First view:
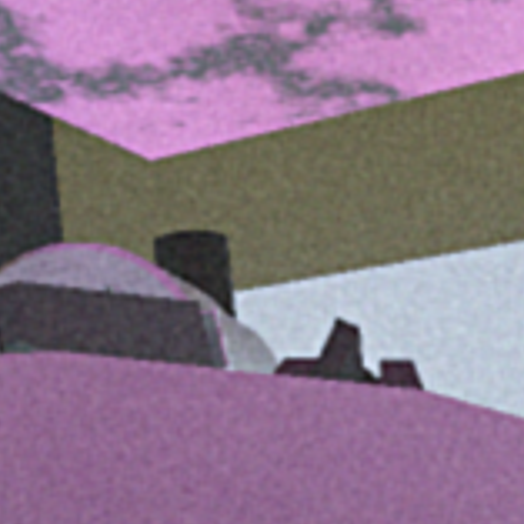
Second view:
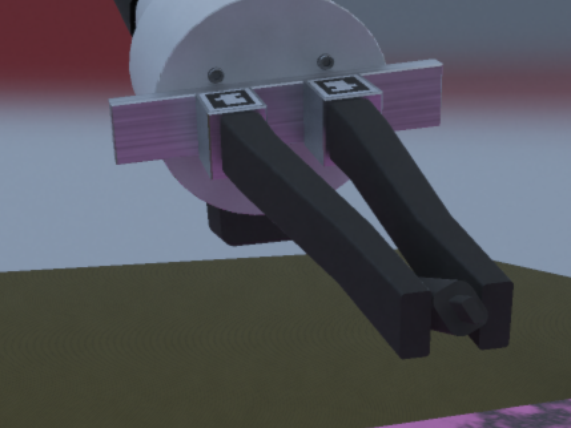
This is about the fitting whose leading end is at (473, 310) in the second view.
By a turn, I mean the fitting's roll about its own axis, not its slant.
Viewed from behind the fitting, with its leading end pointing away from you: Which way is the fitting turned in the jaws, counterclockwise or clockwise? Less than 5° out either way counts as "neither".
Clockwise
